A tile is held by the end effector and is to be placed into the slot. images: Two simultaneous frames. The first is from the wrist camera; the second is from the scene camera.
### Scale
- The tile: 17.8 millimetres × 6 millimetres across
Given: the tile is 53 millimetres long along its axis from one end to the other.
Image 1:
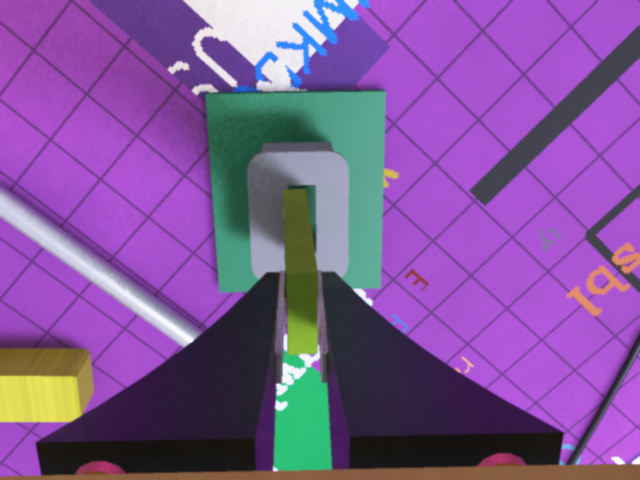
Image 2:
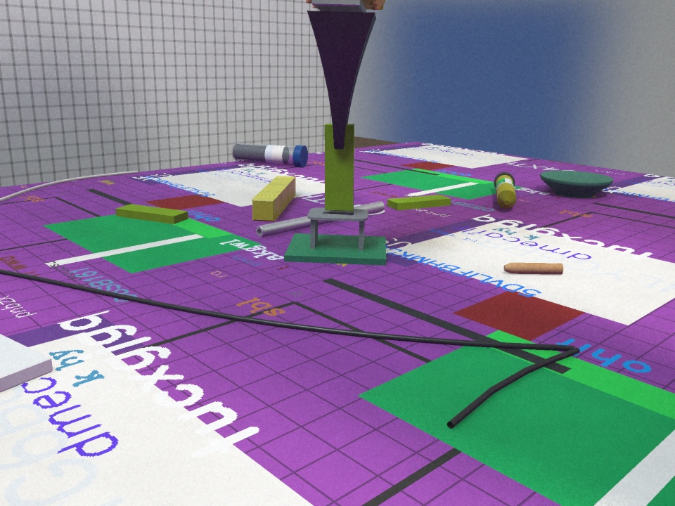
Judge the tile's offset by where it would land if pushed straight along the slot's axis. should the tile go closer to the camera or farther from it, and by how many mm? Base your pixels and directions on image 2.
closer to the camera, 2.0 mm
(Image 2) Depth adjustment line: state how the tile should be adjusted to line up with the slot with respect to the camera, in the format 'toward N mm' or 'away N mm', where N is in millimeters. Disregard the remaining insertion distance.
toward 2.0 mm
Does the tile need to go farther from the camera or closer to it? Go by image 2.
Closer to the camera, by 2.0 mm.
